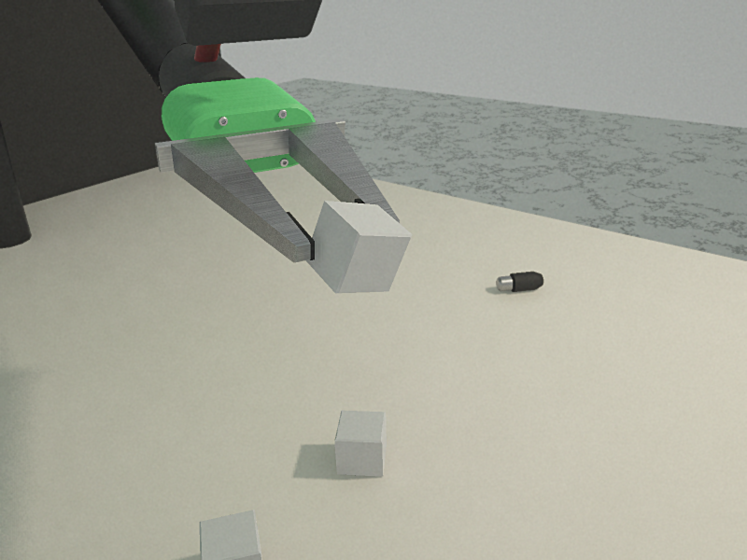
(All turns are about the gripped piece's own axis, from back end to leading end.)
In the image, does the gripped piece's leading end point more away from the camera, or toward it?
toward
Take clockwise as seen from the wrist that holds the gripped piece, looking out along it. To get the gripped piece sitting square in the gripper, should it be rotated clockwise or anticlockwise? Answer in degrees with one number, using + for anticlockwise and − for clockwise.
-18
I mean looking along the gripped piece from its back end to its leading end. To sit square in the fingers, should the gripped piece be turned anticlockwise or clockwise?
clockwise
